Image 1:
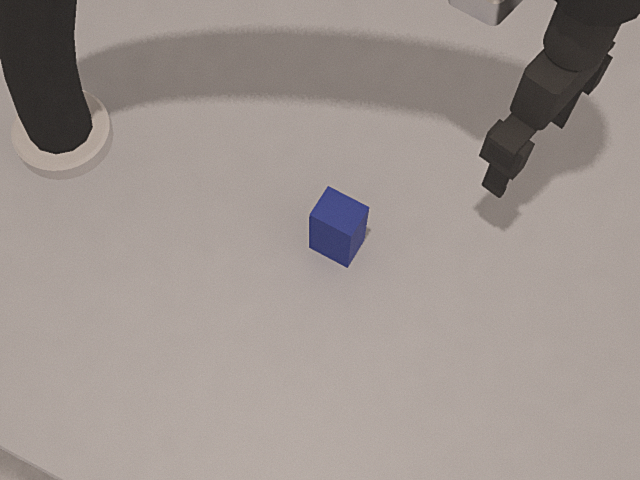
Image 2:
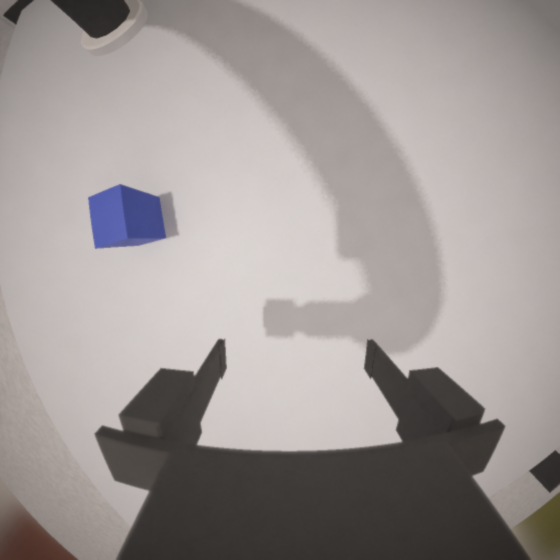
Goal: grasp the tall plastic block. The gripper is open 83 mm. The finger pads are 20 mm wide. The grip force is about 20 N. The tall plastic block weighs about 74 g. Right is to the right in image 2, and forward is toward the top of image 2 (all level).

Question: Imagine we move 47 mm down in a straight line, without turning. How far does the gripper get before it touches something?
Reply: All the way
